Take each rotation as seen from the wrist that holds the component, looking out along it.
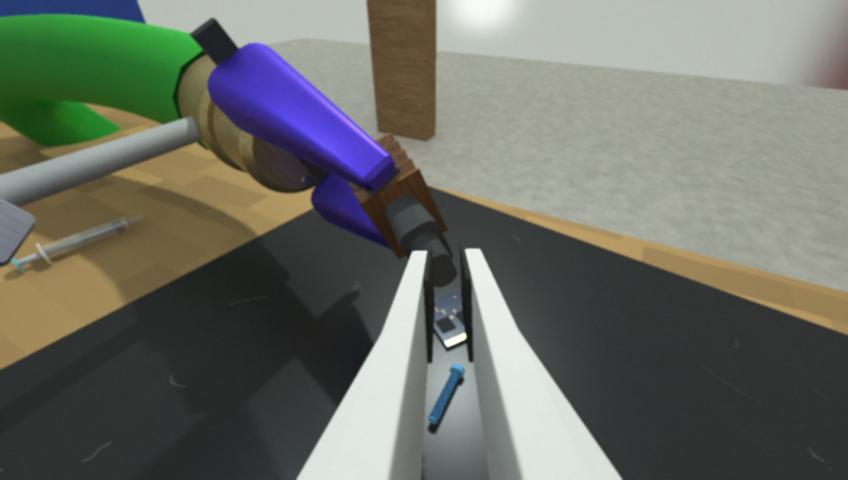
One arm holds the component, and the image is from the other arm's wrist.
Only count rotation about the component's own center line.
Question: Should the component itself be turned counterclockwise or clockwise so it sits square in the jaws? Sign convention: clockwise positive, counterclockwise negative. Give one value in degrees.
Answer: 2
